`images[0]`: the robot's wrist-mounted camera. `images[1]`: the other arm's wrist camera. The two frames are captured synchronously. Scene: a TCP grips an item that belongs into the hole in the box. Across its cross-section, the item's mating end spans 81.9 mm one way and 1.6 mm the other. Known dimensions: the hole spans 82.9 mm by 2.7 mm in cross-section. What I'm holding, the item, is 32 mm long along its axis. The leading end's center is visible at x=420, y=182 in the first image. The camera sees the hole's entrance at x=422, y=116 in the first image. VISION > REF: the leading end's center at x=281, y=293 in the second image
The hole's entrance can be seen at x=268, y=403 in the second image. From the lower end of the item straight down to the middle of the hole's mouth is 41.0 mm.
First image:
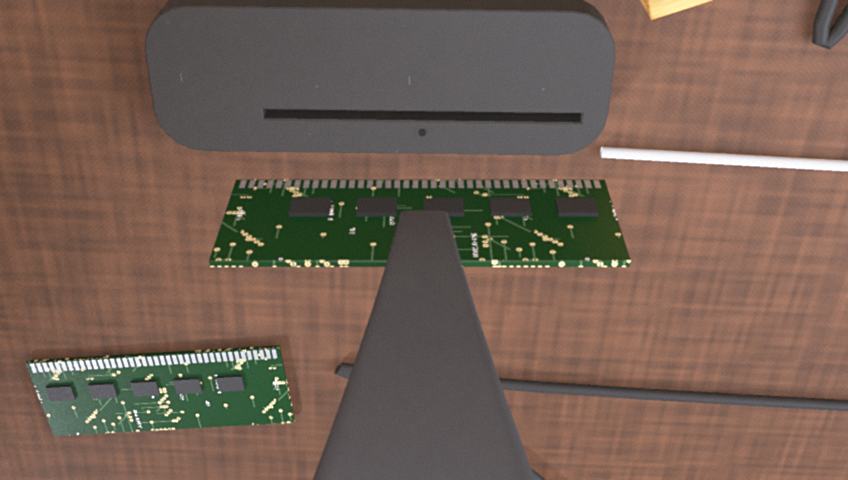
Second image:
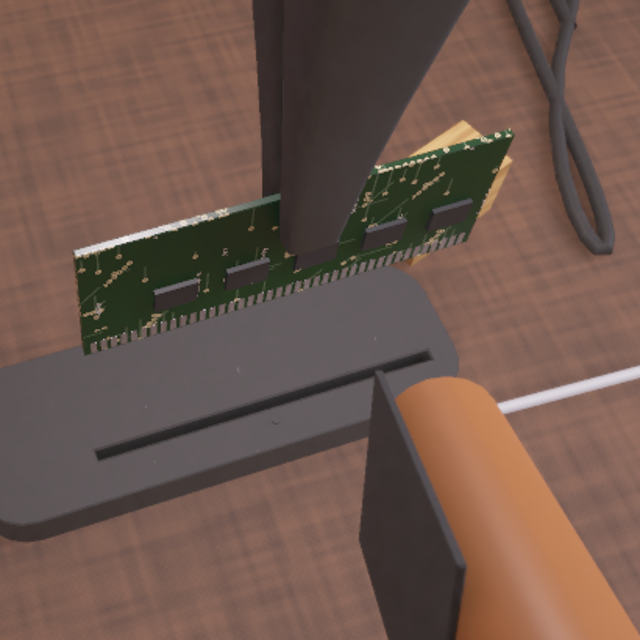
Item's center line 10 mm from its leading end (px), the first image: x=420, y=205
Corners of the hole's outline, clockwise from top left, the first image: x=266, y=109, x=578, y=113, x=577, y=123, x=267, y=119
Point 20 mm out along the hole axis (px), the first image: x=422, y=152
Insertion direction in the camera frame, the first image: [0.00, -0.54, 0.84]
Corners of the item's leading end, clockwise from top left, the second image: x=91, y=346, x=454, y=238, x=458, y=244, x=94, y=353
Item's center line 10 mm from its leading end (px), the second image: x=287, y=264
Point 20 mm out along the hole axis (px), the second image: x=278, y=360
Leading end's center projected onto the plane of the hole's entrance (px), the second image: x=260, y=390
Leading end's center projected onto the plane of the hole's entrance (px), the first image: x=420, y=103

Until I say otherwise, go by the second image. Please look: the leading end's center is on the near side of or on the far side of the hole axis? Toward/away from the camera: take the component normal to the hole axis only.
Far side

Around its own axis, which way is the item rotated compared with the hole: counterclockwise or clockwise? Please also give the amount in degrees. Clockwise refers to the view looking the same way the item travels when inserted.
0.8° counterclockwise

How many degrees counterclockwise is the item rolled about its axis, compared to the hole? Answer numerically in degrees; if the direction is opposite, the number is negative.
+0.8

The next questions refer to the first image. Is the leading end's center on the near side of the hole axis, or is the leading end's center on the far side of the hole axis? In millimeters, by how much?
3.6 mm to the near side

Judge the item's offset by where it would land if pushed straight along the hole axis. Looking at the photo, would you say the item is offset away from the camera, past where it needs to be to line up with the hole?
No
